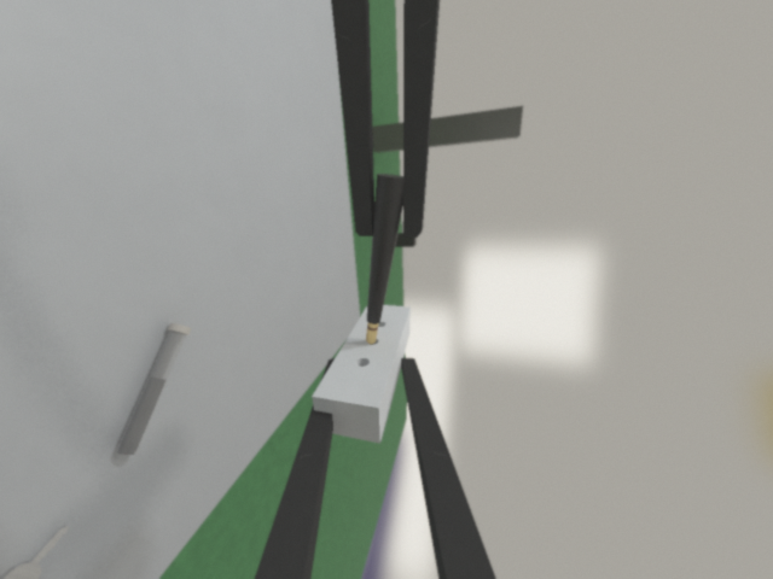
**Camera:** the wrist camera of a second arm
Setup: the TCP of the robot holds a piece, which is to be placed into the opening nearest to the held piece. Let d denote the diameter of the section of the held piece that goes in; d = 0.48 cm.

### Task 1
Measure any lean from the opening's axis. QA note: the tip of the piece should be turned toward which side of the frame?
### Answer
Right
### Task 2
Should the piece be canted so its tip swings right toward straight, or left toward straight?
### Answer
Right
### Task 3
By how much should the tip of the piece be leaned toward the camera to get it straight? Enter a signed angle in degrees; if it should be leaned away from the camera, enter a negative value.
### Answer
3°
